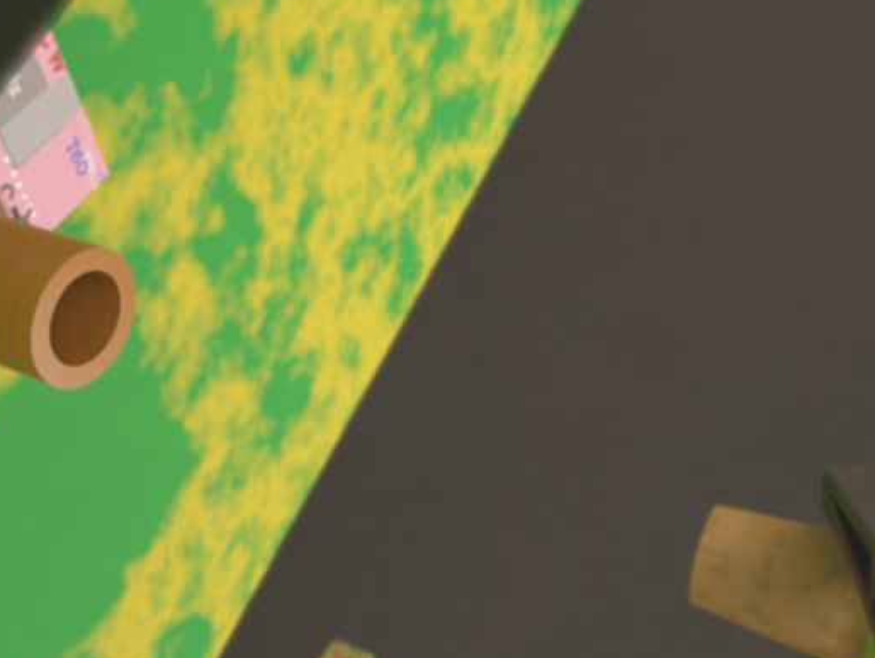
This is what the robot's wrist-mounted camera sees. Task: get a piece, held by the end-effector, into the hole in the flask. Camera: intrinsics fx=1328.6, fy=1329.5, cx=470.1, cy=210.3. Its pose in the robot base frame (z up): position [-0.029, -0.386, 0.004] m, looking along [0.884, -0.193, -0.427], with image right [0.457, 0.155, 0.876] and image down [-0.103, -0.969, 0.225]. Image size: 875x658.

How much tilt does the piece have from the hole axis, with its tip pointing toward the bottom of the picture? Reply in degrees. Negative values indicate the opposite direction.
1
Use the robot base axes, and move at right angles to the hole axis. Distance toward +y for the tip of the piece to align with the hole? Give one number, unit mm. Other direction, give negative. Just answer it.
1.5
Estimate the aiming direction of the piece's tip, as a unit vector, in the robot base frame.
[-0.05, 0.00, -1.00]
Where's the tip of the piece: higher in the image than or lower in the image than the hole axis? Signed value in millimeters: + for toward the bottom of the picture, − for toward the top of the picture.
2.0
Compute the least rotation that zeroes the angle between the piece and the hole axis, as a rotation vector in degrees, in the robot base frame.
[0, -3, 0]
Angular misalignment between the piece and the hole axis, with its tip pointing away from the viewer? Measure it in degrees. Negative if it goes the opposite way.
-3
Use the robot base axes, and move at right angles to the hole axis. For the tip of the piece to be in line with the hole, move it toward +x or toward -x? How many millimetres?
+x, 1.4 mm
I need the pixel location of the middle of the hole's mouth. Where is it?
(86, 318)
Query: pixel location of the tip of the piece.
(705, 554)
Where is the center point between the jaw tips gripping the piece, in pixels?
(842, 576)
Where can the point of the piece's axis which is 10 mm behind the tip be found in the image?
(809, 588)
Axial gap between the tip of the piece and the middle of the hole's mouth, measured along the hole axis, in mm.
80.0 mm
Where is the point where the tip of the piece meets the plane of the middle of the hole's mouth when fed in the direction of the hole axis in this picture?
(76, 332)
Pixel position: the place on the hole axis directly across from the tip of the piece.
(712, 534)
